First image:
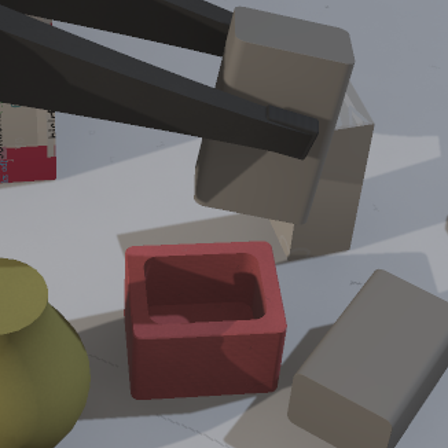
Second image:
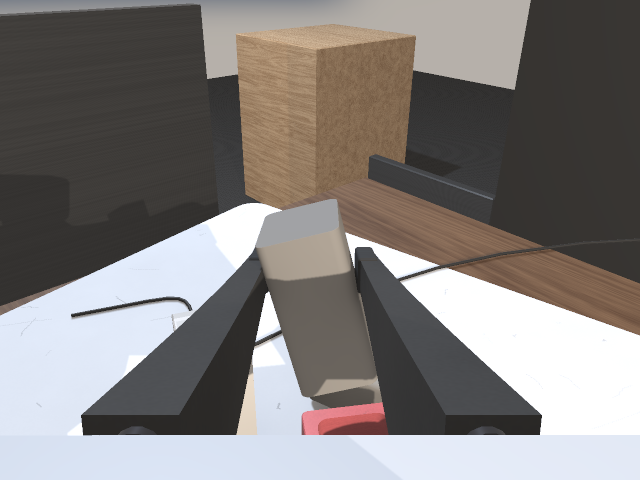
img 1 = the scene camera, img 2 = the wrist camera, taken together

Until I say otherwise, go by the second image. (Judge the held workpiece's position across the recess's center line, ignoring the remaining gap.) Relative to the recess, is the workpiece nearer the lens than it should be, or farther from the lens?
Farther
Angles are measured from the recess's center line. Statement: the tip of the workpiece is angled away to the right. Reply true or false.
true
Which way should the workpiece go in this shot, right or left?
It should go right.
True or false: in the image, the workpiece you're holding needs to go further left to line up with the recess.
False
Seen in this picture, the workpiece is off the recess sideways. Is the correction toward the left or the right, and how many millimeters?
Toward the right, 9.7 mm
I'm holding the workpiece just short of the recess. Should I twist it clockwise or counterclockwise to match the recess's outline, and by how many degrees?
Counterclockwise, 9 degrees.
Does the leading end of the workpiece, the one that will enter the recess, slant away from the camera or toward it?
toward
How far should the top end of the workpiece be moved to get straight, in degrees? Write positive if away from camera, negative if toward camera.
-7°
